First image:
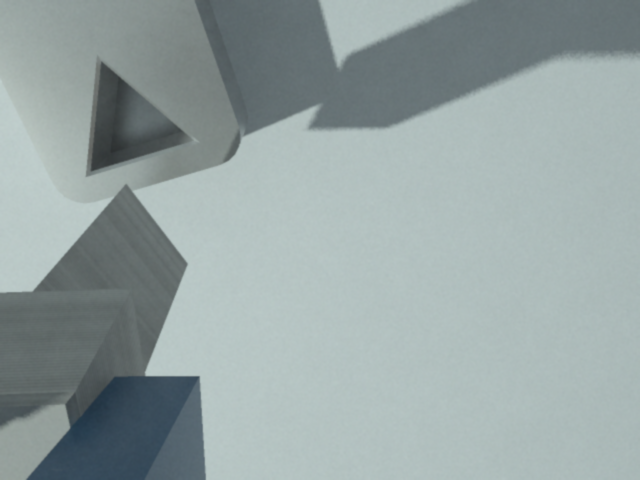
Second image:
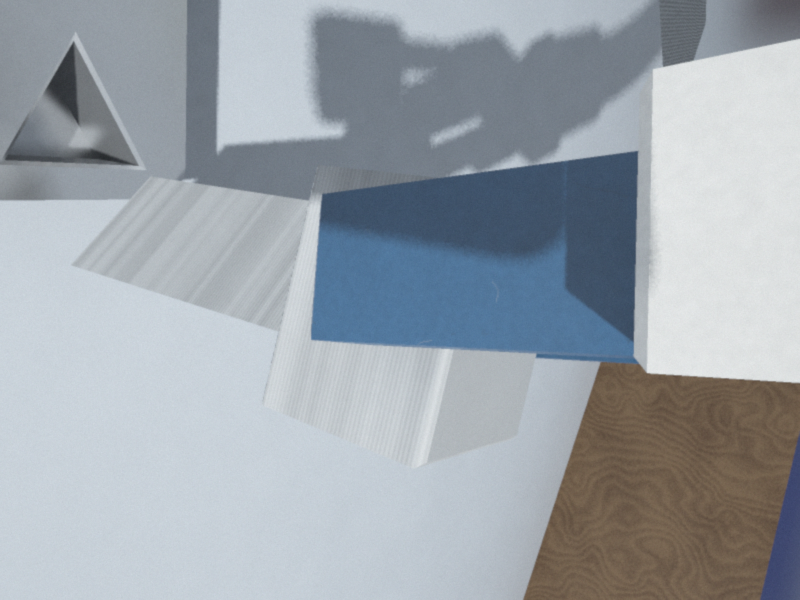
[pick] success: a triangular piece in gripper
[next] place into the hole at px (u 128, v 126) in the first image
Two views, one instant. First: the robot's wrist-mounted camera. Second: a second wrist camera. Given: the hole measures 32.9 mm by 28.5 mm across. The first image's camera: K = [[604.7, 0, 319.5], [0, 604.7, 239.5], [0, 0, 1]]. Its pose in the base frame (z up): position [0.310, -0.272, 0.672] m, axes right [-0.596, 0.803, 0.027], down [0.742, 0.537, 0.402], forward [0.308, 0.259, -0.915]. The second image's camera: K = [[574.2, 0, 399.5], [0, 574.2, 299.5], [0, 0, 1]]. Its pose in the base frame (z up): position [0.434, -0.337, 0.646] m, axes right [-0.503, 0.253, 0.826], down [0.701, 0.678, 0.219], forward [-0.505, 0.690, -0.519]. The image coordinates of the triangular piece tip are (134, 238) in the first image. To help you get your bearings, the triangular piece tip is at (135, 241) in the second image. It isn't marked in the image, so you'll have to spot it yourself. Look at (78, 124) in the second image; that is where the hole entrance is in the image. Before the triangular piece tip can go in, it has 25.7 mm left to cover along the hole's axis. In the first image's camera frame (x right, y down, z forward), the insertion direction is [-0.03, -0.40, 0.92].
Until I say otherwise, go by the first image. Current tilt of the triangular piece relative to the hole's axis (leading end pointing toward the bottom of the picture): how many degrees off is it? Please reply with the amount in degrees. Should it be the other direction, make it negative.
+1
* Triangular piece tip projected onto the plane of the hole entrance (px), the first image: (156, 205)
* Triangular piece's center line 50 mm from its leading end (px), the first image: (69, 340)
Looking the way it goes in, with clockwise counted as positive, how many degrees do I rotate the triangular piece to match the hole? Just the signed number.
-15
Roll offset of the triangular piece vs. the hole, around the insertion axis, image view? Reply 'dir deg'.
cw 15
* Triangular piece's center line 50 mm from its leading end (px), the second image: (296, 282)
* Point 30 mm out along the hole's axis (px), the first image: (95, 155)
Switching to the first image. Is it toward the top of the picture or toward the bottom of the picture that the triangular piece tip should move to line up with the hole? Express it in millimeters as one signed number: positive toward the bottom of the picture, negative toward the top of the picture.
-24.2
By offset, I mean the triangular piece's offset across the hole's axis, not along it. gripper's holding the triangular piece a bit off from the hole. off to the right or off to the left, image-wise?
to the right
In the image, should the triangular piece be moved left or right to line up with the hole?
Left
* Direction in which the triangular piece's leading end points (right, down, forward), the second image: [-0.83, -0.20, 0.51]
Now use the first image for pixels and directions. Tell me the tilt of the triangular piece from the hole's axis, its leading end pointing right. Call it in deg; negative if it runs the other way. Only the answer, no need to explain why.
0
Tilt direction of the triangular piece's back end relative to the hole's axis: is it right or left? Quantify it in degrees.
0 degrees
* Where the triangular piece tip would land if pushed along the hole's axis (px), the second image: (75, 224)
